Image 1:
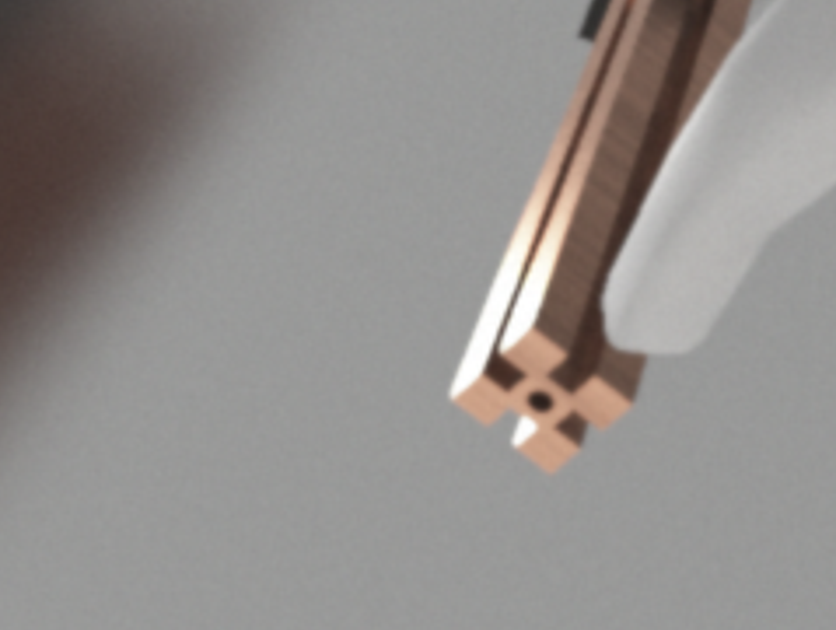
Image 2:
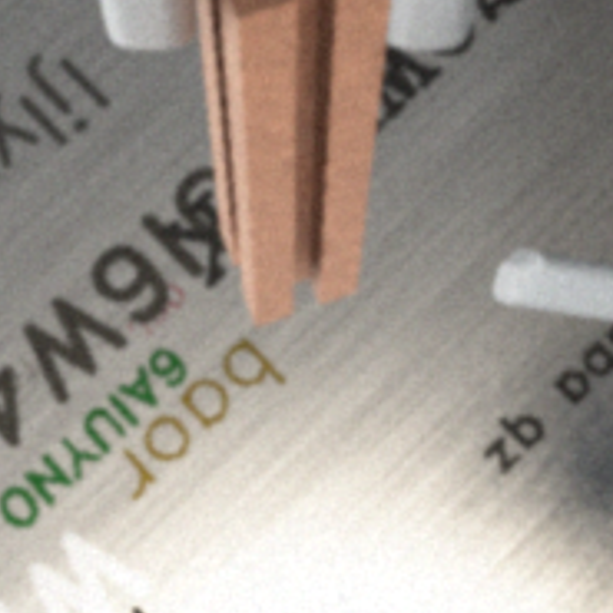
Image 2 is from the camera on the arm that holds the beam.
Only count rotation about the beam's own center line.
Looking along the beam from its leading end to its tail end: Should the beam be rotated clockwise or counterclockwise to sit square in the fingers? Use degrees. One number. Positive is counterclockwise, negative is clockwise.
+20

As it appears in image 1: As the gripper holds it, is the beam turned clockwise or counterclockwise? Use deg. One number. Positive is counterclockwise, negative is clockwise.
-20

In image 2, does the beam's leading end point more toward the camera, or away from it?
Away

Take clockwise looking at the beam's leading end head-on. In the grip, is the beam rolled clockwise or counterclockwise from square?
Clockwise

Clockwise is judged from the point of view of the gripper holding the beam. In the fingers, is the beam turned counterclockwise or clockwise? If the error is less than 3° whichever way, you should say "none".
Counterclockwise
